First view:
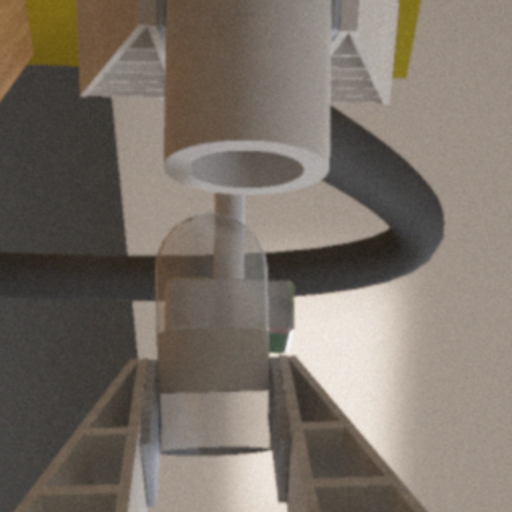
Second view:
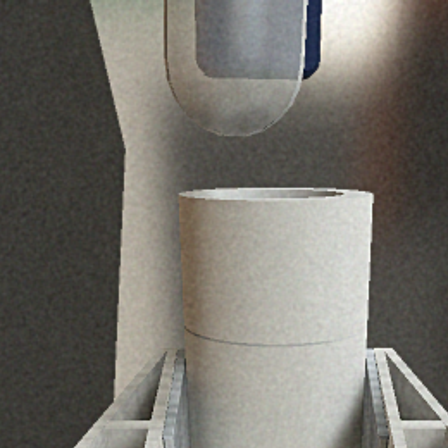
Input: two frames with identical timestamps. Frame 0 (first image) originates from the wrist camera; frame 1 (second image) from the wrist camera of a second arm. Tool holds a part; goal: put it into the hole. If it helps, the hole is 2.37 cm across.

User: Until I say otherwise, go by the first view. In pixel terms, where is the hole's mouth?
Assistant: x=245, y=170
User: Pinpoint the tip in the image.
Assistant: x=209, y=215
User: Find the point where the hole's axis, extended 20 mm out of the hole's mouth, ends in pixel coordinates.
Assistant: x=244, y=269
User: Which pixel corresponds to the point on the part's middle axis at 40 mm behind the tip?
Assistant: x=214, y=412
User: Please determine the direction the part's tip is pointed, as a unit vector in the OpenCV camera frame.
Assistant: [-0.03, -1.00, 0.01]
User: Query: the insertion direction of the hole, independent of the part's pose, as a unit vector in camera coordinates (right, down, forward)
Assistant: [0.02, -1.00, 0.01]
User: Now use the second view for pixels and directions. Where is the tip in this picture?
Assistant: x=233, y=136
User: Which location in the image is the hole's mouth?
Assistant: x=275, y=193
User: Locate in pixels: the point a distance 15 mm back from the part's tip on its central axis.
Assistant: x=235, y=36
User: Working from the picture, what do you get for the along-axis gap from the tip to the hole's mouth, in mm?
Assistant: 9 mm
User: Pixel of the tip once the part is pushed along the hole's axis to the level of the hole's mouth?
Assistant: x=234, y=193
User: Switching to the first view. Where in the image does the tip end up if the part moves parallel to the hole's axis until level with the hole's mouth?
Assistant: x=210, y=170
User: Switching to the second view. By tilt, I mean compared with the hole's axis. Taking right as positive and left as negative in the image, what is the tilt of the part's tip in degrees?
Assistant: -2°
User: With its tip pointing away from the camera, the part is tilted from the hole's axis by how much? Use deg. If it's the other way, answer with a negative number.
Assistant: 0
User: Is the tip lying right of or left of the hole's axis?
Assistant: Left
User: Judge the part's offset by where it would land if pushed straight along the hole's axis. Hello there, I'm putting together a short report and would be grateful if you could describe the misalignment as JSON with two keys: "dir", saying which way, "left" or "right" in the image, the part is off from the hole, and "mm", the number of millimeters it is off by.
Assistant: {"dir": "left", "mm": 7}
